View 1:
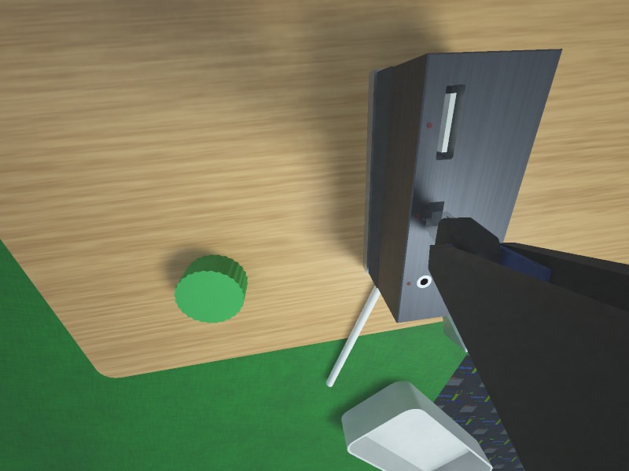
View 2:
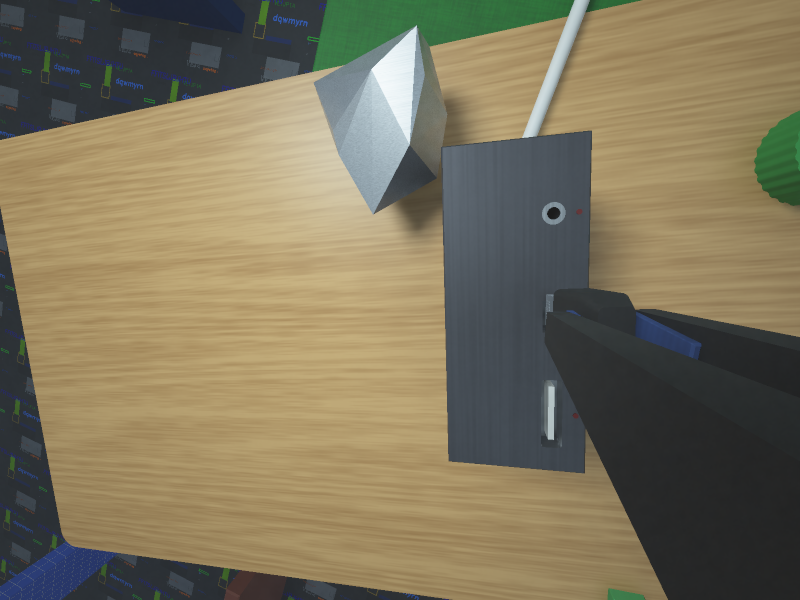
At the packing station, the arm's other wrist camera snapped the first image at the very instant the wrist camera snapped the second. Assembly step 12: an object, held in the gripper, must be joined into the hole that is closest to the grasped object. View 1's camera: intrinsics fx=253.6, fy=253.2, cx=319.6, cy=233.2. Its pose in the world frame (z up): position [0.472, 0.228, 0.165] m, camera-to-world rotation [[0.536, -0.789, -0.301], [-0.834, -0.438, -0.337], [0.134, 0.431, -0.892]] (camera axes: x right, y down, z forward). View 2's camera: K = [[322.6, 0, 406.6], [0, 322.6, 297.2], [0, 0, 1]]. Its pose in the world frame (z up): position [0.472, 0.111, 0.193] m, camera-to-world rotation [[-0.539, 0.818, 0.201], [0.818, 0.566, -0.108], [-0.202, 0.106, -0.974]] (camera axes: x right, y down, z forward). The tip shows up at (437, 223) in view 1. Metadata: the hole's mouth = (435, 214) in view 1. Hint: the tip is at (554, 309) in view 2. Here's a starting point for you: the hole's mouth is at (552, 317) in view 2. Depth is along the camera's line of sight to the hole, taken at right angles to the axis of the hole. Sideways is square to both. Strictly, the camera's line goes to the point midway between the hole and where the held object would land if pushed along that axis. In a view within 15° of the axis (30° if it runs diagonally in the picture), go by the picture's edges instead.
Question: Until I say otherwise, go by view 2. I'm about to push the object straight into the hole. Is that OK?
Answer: No. Tilt the object's rear end 9° left, pivoting on its tip. Shift the object 3.2 mm toward the bottom of the picture. Then push it straight in.
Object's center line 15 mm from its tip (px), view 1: (452, 237)
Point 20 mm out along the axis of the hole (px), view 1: (462, 232)
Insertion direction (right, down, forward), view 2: [0.20, -0.11, 0.97]
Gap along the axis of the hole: 3.0 mm
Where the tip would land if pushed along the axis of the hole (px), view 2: (552, 308)
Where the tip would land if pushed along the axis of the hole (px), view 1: (434, 220)
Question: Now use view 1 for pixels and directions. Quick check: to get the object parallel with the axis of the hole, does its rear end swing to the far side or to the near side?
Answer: Far side
